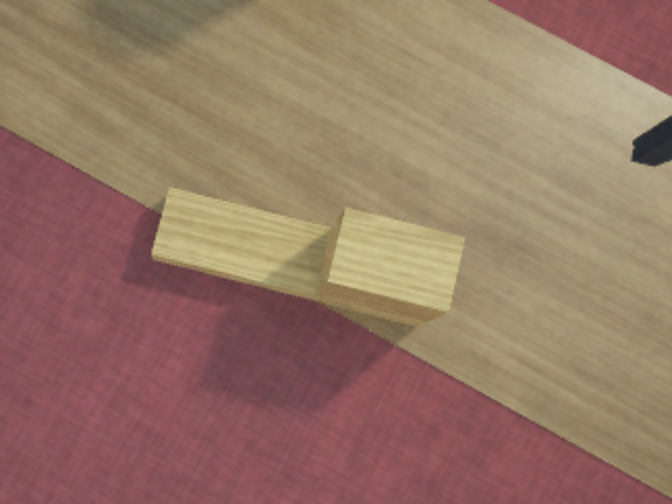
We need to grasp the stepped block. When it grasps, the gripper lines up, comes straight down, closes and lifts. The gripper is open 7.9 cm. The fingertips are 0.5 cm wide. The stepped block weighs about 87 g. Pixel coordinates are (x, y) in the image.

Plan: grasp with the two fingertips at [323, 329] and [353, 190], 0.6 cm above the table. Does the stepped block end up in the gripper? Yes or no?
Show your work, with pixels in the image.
Way in: clear.
The fingers overlap it by 4.1 cm from their tips.
Width at the pads: 3.7 cm
Once gripped, the pads press on it head-on.
Weight: about 87 g
Center of mass: [342, 262], 0.0 cm horizontally from the middle of where it's gripped
The pads can hold that.
Answer: Yes
